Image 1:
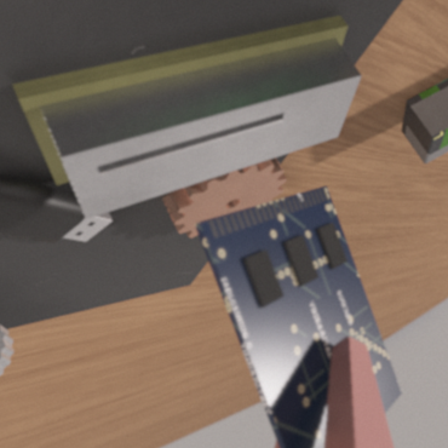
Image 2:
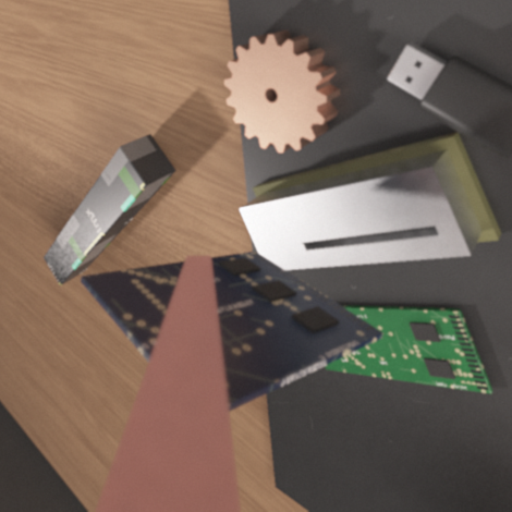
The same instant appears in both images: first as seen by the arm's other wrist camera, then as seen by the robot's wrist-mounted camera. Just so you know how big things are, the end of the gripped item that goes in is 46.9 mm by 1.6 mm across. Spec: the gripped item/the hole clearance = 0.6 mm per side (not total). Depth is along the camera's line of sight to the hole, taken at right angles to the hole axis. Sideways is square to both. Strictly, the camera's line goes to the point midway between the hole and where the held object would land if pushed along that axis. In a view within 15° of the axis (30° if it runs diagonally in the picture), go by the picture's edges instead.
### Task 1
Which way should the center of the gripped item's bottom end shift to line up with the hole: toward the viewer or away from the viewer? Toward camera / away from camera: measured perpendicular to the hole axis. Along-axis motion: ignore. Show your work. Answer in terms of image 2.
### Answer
Image 2: leading end at (311, 289), hole at (362, 239)
Image 1: leading end at (270, 201), hole at (198, 141)
Let g be the gap along the axis, d the offset away from image 2's camera, and s the offset to the right in image 2
s ≈ -1.8 mm
In image 2 it looks 20.9 mm out along the axis: 0.63 g + 0.78 d + 0.01 s = 20.9
In image 1 it looks 19.3 mm out along the axis: 0.83 g - 0.15 d - 0.53 s = 19.3
Solving: g = 23.5 mm, d = 7.8 mm
So: toward
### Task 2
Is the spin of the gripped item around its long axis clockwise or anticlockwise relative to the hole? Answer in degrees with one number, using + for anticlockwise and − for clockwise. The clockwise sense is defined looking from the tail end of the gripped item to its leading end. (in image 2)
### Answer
-31
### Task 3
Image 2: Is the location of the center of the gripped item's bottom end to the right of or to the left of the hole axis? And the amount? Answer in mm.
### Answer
left, 1.8 mm
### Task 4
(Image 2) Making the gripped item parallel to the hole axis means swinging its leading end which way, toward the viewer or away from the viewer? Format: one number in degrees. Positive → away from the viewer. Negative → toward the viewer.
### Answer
-14
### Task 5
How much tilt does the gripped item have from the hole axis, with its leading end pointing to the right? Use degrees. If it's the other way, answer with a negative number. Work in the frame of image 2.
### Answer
18
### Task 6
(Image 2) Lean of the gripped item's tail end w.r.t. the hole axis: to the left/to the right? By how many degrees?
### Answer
left, 18°
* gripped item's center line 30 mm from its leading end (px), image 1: (314, 320)
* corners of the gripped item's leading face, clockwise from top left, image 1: (195, 223), (200, 221), (325, 185), (321, 187)
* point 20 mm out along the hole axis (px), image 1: (233, 206)
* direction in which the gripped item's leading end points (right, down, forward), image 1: [-0.34, -0.94, -0.06]
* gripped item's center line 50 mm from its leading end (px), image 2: (175, 324)
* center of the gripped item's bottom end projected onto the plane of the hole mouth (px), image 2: (346, 249)
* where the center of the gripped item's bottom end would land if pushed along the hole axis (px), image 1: (227, 126)
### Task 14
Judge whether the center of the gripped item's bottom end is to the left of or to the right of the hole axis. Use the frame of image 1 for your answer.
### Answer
right
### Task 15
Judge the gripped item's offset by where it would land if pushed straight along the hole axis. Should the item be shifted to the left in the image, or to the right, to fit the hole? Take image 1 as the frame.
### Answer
It should be shifted to the left.
